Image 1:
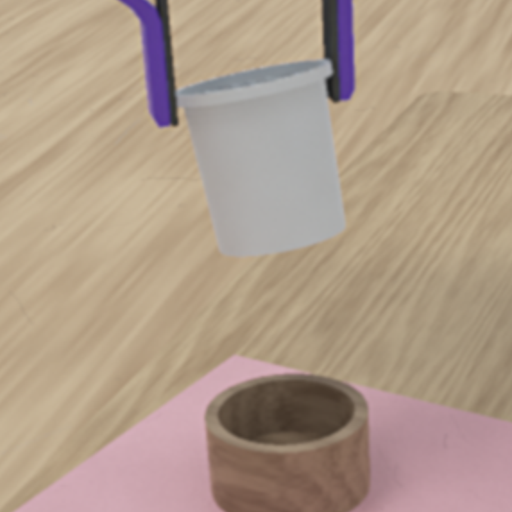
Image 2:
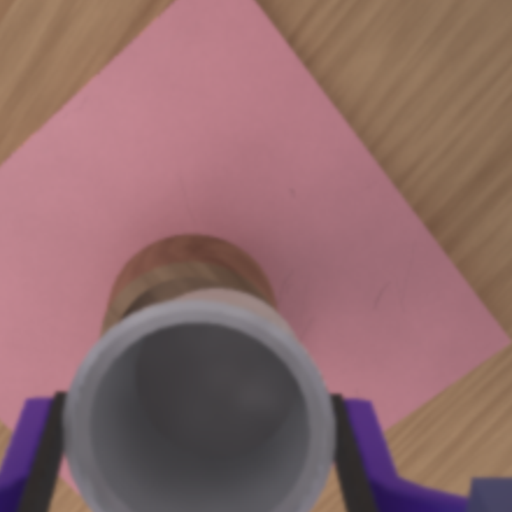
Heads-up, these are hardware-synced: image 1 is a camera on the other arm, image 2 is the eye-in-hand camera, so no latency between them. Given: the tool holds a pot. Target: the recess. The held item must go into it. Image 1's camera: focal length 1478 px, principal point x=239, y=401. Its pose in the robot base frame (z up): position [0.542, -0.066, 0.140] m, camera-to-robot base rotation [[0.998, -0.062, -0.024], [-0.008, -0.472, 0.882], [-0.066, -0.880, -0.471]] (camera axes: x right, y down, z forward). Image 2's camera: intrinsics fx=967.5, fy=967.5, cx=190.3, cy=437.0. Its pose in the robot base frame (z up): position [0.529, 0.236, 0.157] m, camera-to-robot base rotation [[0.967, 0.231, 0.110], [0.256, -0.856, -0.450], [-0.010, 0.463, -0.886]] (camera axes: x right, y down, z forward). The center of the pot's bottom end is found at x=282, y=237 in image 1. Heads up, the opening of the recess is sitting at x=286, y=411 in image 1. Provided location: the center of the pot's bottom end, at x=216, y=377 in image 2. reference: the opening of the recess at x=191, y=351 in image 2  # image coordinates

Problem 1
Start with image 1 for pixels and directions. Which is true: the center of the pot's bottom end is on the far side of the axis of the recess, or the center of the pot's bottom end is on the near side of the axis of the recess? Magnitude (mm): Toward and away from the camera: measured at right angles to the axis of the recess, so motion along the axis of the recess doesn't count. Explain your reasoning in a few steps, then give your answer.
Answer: Image 1: leading end at x=282, y=237, recess at x=286, y=411
Image 2: leading end at x=216, y=377, recess at x=191, y=351
Let g be the gap along the axis, d the offset away from image 1's camera, and s the offset to the right in image 1
s ≈ 1.1 mm
In image 1 it looks 31.6 mm out along the axis: 0.88 g + 0.48 d = 31.6
In image 2 it looks 3.3 mm out along the axis: 0.38 g - 0.9 d + 0.23 s = 3.3
Solving: g = 30.7 mm, d = 9.6 mm
Final answer: 9.6 mm to the far side
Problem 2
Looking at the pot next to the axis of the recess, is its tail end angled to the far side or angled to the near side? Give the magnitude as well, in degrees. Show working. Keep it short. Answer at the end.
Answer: If it were straight, the pot would be seen about 68° from end-on
It's seen about 78° from end-on
Its tail end leans 78 - 68 = 10° to the far side, so its leading end points to the near side
Final answer: 10 degrees to the far side
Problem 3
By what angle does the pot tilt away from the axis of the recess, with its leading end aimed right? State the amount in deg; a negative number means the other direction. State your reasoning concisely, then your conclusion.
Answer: Leading end at x=282, y=237
20 mm back along its center line: x=260, y=129
If it were straight, that would be at x=276, y=131
The difference has a component of 15.5 px left
At about 5.65 px/mm, that's 15.5 / 5.65 = 2.7 mm
Its tail end leans asin(2.7 / 20) = 8° that way, so its leading end points right
Final answer: 8
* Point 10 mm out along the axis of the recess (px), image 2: x=190, y=376
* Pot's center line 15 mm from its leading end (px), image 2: x=207, y=404
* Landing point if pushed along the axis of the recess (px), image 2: x=214, y=299
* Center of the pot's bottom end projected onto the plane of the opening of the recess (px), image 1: x=290, y=386
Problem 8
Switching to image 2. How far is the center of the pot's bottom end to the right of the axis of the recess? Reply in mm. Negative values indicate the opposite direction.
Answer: 3.7
